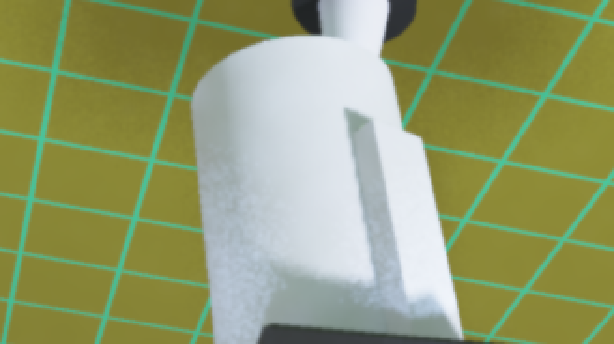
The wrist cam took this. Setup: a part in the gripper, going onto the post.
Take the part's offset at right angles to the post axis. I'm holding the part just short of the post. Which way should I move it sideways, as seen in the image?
Right.
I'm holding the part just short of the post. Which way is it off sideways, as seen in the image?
Left.
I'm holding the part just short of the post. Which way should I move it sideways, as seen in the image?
Right.
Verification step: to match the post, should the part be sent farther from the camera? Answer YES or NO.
YES
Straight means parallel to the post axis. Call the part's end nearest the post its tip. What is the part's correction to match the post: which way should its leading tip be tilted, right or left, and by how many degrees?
Right, 10.5 degrees
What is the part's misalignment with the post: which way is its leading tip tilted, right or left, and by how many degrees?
Left, 10.5 degrees
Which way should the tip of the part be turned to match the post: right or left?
Right
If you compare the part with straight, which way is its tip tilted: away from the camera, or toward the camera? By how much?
Toward the camera, 2.4 degrees
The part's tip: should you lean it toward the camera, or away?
away
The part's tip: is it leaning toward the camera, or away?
toward
